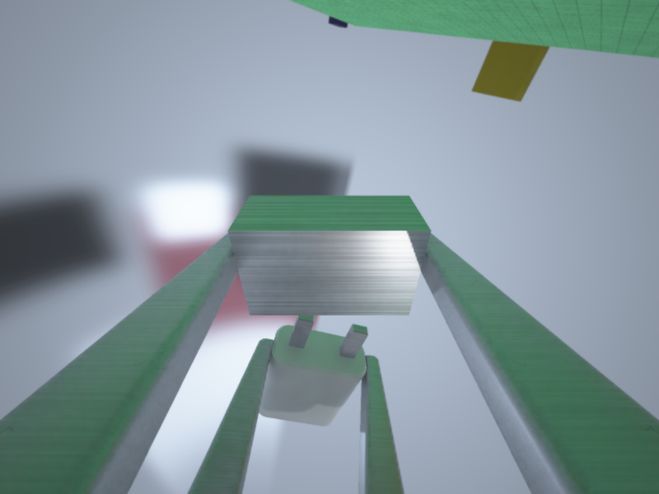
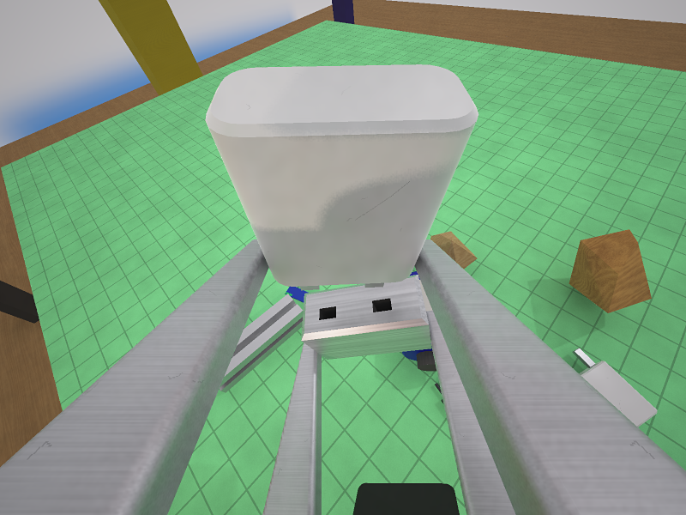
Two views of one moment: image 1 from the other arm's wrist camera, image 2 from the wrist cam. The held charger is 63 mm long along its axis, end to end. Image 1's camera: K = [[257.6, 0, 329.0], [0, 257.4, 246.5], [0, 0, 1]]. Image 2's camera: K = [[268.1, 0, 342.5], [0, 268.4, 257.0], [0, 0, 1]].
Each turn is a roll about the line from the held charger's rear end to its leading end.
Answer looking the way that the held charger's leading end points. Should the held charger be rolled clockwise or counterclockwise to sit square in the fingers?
clockwise

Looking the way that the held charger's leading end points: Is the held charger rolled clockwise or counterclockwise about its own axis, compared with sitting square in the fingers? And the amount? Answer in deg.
2.7° counterclockwise
